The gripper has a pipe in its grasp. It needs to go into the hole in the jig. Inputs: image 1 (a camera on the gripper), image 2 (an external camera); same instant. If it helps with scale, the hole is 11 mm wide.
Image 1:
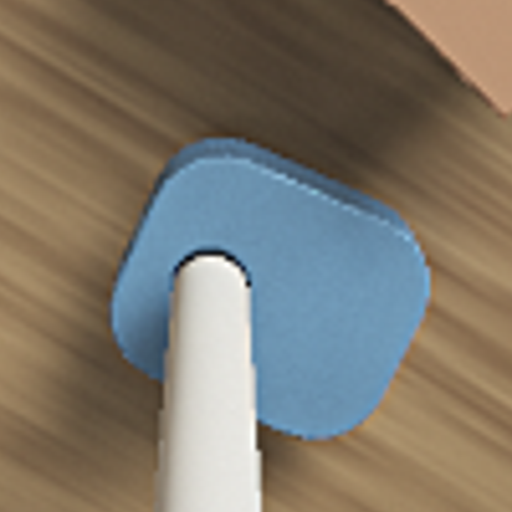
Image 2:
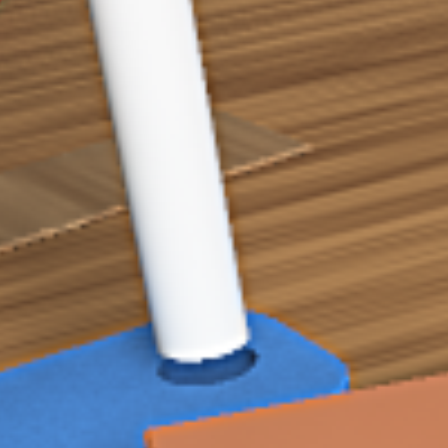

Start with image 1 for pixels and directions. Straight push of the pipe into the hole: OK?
Yes. It's lined up and straight, so push it straight in.
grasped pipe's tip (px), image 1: (210, 292)
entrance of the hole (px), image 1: (210, 286)
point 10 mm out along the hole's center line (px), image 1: (210, 306)
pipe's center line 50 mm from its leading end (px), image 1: (208, 417)
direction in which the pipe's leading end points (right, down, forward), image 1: [0.01, -0.34, 0.94]
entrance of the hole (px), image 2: (207, 364)
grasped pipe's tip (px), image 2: (202, 340)
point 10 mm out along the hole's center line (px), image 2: (191, 279)
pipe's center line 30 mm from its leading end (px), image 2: (152, 69)
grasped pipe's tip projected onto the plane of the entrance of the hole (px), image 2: (207, 364)
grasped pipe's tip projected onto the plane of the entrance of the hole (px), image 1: (210, 286)
